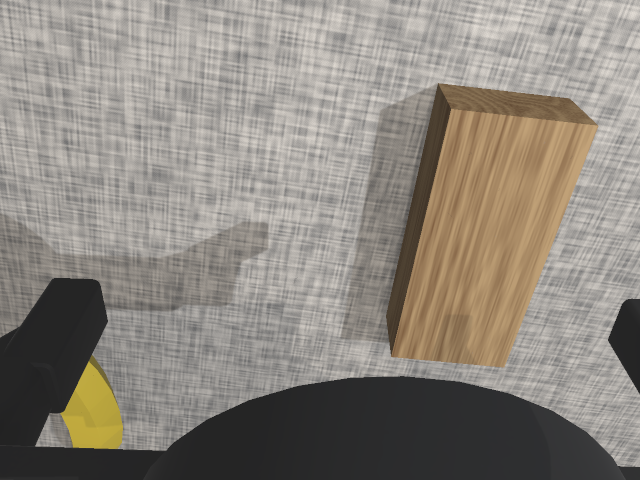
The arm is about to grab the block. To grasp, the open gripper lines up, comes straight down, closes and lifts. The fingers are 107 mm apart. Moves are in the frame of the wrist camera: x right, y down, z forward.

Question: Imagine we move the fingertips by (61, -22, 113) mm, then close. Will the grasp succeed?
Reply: Yes.
